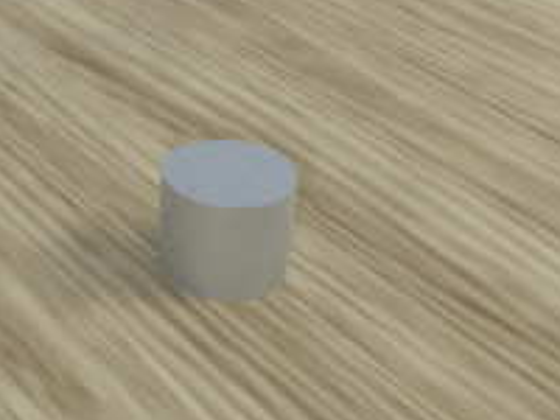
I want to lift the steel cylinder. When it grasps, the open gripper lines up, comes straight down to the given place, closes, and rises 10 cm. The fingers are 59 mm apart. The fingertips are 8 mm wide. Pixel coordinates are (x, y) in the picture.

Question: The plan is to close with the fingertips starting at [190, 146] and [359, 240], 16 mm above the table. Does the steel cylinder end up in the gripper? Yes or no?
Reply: No
